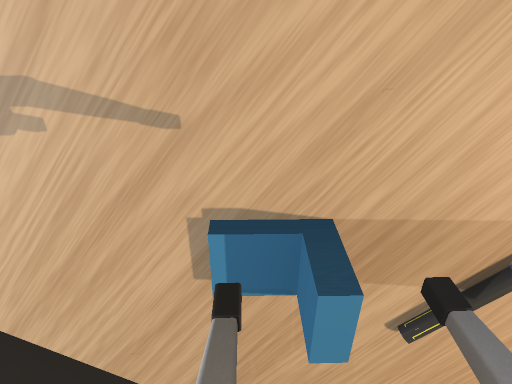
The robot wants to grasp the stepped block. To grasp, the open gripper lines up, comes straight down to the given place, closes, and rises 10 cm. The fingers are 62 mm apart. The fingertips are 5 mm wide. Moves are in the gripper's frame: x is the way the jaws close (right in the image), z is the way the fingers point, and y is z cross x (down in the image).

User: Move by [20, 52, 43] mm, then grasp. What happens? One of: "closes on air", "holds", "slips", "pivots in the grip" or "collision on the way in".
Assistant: holds
